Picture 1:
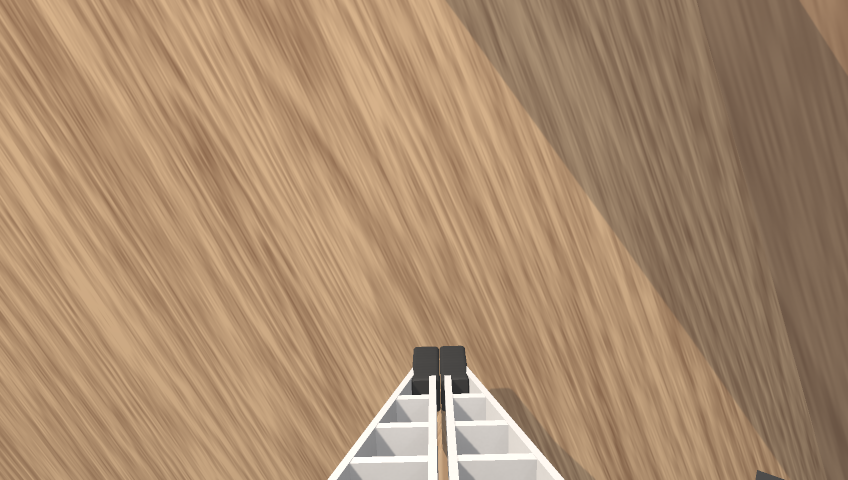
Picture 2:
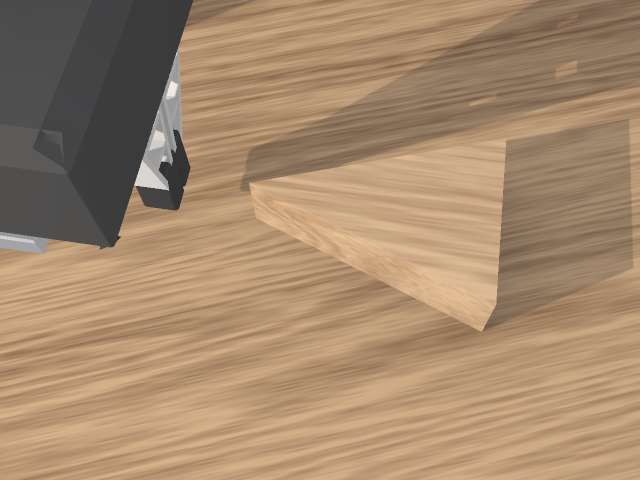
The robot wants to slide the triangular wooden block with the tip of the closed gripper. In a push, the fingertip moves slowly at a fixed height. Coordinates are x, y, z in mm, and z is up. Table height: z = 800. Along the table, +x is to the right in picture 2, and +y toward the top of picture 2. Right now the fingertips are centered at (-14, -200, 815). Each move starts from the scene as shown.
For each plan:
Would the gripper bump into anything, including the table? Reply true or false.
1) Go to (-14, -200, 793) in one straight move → true
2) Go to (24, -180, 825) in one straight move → false
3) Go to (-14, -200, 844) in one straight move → false
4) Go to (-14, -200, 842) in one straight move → false
